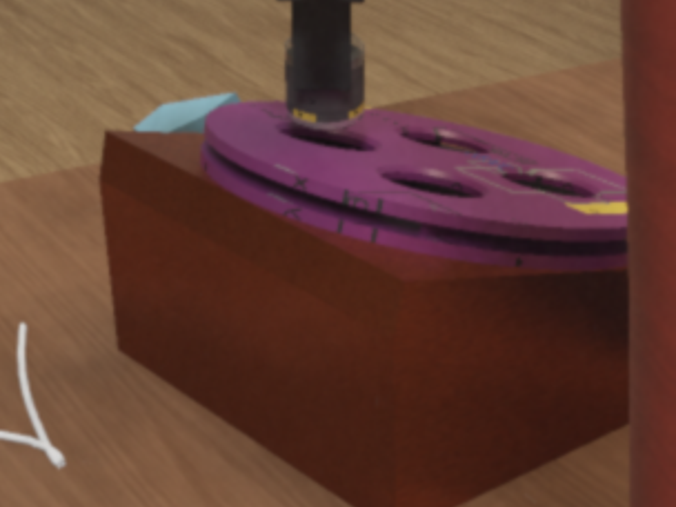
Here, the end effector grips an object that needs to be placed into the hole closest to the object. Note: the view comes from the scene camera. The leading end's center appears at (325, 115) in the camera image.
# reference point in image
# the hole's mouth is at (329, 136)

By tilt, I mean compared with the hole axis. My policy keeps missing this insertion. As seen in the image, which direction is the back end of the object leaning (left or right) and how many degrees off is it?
Left, 9 degrees
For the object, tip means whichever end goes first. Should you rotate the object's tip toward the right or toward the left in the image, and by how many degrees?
Toward the left, 9°
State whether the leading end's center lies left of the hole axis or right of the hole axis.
Left
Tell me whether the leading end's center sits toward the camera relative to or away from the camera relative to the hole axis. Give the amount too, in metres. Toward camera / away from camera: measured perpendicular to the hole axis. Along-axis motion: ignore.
Can't tell exactly from this view: somewhere between 0.0090 m toward and 0.0100 m away. A closer look or another angle would help.
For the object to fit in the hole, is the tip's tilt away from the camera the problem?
Yes
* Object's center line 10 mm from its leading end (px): (325, 92)
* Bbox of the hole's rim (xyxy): [280, 123, 377, 149]
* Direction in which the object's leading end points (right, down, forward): [-0.04, 0.79, 0.61]
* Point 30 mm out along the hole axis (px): (342, 61)
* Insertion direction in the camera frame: [-0.20, 0.92, 0.33]
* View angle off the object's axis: 63°
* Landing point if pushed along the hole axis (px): (322, 135)
